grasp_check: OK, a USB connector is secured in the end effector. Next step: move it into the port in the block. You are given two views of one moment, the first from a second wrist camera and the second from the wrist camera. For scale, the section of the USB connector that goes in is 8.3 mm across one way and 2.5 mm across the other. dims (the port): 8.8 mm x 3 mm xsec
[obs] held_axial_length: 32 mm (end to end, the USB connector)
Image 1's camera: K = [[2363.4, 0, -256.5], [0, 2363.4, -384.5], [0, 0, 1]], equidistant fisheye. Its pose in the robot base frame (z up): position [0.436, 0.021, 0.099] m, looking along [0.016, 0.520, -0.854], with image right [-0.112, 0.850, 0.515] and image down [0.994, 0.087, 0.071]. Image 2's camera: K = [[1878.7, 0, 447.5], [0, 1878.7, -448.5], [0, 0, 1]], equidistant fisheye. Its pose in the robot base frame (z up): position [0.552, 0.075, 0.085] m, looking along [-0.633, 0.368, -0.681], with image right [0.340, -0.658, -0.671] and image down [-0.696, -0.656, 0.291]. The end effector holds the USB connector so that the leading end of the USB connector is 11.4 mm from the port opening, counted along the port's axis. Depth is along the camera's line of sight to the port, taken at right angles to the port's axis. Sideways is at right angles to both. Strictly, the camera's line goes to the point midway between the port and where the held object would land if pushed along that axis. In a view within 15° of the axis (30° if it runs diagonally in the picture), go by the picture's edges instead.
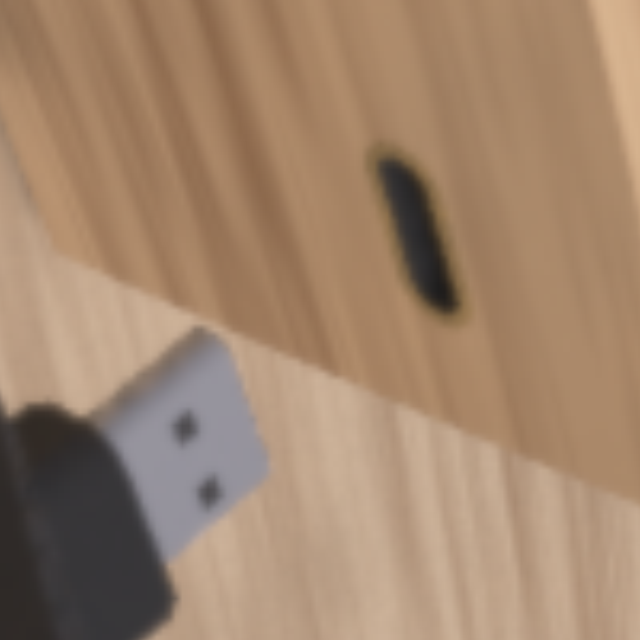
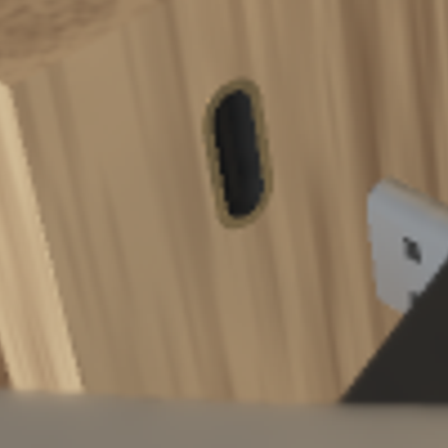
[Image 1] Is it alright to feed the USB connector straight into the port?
Yes. It's lined up and straight, so guide it straight in.

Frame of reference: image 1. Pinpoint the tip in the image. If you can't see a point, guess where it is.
(234, 400)

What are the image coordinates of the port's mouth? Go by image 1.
(419, 237)

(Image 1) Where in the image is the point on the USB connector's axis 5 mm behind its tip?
(146, 475)

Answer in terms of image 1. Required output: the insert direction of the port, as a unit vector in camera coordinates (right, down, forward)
[0.78, -0.46, 0.43]

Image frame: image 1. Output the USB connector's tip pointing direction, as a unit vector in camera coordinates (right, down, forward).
[0.78, -0.46, 0.43]

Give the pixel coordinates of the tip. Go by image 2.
(385, 238)

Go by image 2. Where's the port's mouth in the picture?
(238, 155)

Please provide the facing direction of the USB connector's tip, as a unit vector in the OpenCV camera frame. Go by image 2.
[-0.74, -0.18, 0.65]

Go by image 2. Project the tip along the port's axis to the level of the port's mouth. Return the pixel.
(238, 156)

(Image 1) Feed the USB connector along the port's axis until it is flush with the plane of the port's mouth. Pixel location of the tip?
(419, 236)
